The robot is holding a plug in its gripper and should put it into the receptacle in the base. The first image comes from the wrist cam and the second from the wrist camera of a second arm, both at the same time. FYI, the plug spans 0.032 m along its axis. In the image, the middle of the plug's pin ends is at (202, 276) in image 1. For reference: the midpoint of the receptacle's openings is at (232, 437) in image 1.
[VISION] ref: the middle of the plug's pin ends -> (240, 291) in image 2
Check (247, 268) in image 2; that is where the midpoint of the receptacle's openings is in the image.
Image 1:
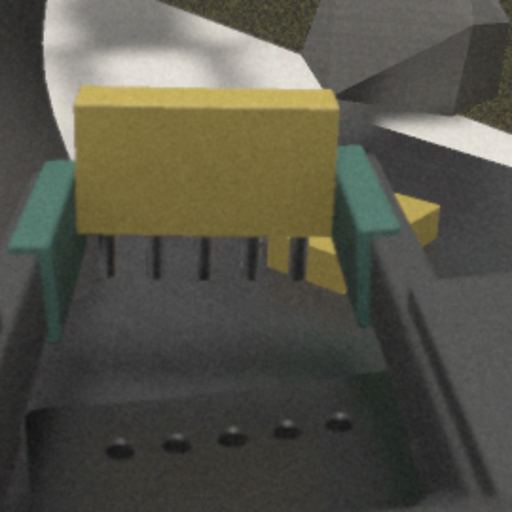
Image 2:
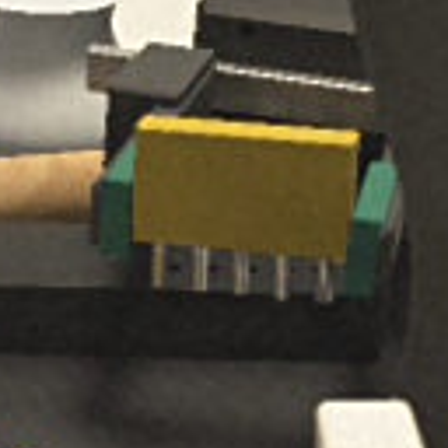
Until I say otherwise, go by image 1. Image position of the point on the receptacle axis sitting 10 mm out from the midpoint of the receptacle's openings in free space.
(234, 379)
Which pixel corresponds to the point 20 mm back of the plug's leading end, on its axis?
(205, 168)
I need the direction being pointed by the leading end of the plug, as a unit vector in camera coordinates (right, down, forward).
[-0.01, 0.97, 0.24]
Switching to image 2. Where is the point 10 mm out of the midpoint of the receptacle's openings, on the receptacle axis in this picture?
(249, 225)
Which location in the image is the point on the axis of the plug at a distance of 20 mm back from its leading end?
(244, 192)
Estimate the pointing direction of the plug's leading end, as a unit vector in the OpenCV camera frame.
[-0.02, 0.95, 0.32]
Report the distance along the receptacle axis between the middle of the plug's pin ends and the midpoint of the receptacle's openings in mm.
9.5 mm
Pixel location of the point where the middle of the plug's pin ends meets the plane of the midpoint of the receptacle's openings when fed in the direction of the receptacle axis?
(238, 336)
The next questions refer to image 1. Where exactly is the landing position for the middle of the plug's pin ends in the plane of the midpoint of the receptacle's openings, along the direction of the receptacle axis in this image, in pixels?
(202, 324)
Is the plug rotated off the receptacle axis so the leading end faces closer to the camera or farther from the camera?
Farther
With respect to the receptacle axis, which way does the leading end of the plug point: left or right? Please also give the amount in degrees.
1° left
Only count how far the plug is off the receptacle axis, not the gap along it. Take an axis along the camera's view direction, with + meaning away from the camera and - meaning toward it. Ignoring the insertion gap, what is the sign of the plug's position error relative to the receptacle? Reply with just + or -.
+
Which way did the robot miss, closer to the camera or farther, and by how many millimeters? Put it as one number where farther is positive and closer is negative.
+33.7 mm
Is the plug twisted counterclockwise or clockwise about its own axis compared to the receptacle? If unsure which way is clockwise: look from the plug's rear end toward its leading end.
Clockwise
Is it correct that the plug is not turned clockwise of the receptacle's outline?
No
